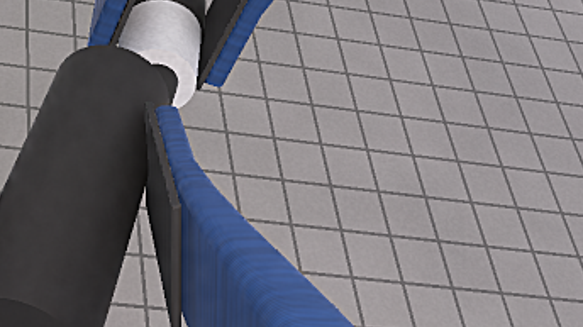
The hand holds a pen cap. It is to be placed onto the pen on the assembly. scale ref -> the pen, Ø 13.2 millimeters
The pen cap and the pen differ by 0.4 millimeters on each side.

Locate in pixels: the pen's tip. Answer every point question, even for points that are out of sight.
(154, 116)

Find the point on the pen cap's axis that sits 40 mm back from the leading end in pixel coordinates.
(35, 296)

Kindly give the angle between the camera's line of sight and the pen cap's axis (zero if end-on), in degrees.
36.6 degrees

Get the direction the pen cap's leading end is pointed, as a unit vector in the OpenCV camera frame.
[0.27, -0.50, 0.82]

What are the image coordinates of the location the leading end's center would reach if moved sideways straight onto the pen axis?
(152, 133)

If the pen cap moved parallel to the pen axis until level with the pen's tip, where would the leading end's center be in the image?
(113, 76)

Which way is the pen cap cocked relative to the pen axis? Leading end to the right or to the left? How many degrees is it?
Right, 8.0 degrees

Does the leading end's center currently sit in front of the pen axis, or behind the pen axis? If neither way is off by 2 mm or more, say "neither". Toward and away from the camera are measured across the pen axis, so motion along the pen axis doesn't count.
In front

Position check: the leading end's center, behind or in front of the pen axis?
In front
